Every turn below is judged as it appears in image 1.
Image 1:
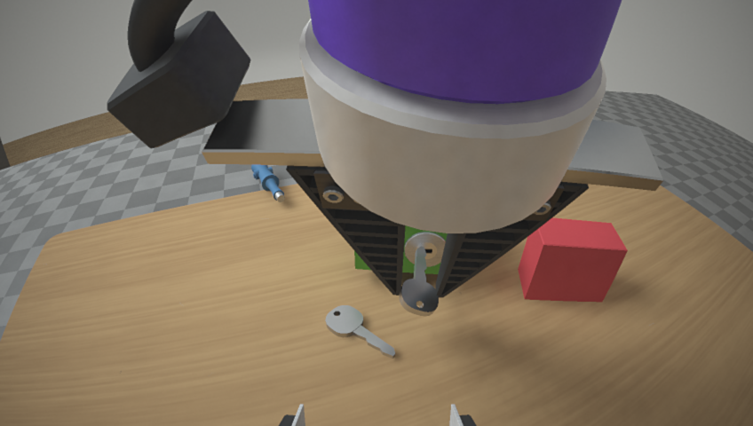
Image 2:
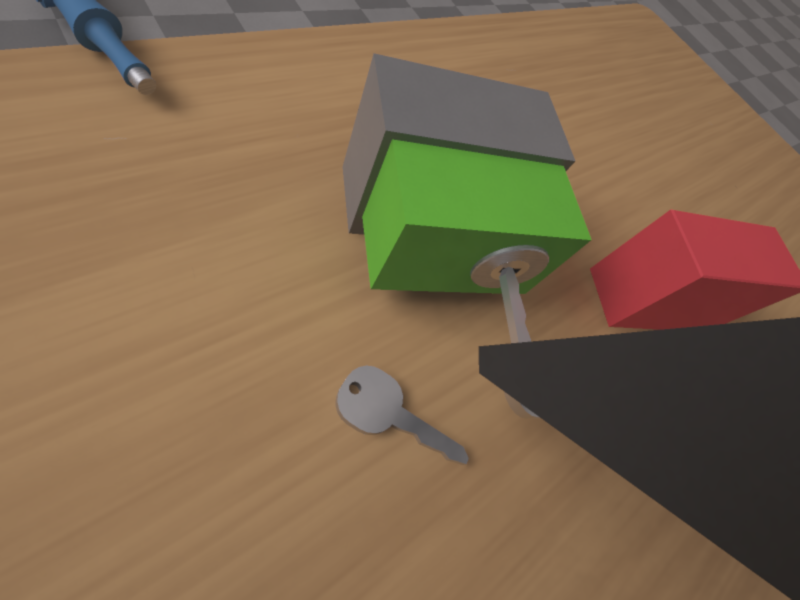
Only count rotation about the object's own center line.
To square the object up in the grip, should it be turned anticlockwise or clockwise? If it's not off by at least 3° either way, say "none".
anticlockwise
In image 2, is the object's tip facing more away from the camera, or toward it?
away
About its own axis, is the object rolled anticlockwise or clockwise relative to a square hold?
clockwise
